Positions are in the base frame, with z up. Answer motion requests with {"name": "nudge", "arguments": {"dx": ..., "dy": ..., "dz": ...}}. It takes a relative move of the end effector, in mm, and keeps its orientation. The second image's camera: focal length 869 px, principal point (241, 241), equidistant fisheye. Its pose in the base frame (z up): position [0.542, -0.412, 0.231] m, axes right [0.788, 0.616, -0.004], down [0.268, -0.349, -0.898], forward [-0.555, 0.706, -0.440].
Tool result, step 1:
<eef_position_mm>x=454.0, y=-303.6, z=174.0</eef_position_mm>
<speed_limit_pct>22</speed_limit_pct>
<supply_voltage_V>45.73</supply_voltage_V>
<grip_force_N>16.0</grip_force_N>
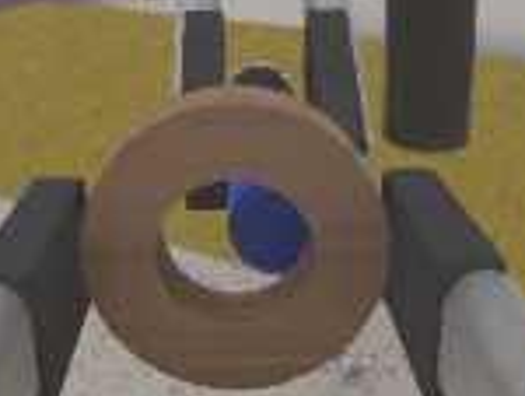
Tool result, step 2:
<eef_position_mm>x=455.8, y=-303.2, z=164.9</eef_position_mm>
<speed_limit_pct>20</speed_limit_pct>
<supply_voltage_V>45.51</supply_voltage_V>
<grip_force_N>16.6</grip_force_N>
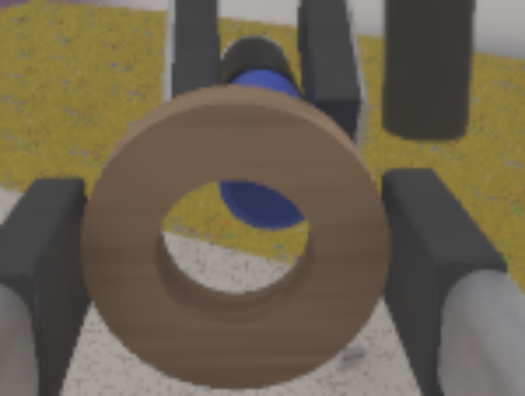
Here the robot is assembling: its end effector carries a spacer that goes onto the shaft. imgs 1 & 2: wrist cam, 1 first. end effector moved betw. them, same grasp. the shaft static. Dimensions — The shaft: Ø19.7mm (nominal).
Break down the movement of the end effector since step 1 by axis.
x=1.8, y=0.4, z=-9.1
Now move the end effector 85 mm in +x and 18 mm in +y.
{"name": "nudge", "arguments": {"dx": 85.0, "dy": 18.0, "dz": 0.0}}
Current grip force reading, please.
16.6 N
